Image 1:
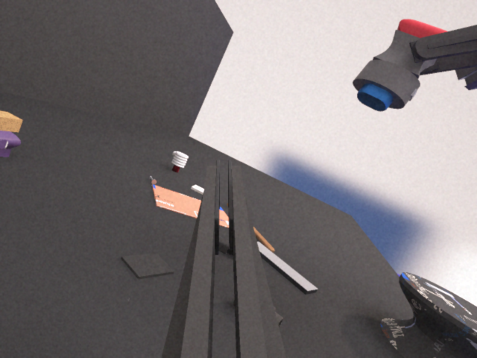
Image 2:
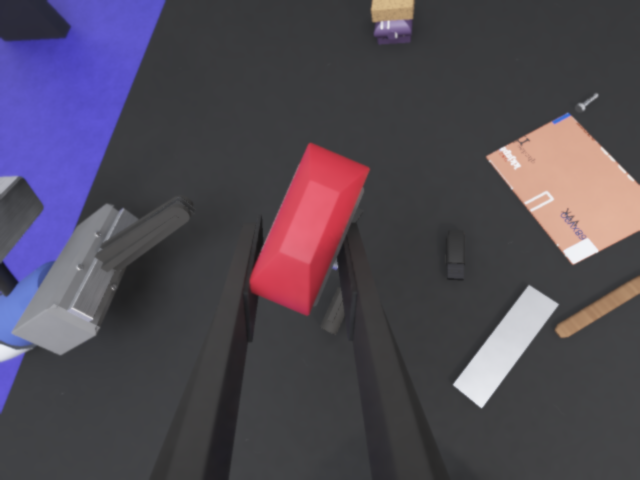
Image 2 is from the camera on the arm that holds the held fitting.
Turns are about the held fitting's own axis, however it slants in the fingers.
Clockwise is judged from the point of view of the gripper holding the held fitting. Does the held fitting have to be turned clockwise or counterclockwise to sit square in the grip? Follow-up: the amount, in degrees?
23.1° counterclockwise
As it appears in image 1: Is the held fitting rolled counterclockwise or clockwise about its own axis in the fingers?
Counterclockwise
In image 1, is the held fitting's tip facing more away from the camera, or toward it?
Toward
